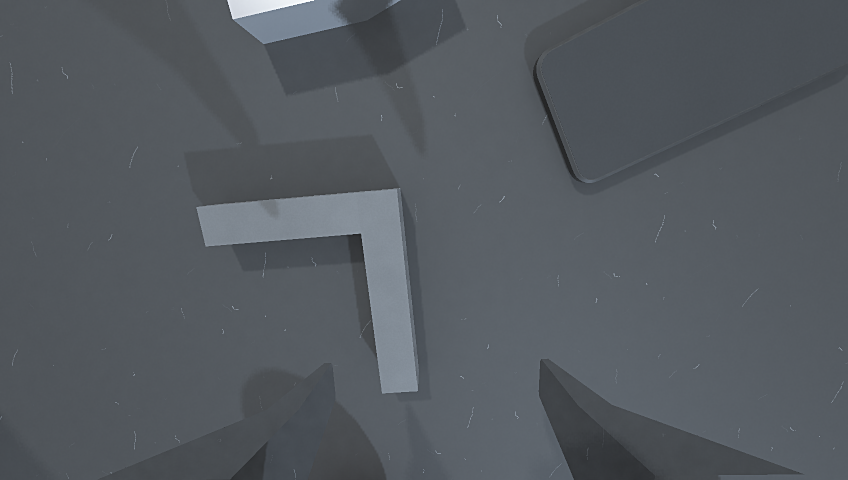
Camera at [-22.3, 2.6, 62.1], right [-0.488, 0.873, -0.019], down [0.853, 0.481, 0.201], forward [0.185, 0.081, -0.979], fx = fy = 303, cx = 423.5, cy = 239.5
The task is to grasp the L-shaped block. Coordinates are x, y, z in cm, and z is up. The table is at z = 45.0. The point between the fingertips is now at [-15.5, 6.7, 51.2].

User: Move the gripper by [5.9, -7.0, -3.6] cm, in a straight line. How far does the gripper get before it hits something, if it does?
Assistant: All the way

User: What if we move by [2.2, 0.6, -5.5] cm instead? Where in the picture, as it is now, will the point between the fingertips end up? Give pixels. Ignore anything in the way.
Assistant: [423, 351]

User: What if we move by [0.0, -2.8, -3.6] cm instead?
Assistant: [386, 308]

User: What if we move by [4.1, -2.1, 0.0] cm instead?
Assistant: [344, 431]

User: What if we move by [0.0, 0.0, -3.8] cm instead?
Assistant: [434, 331]
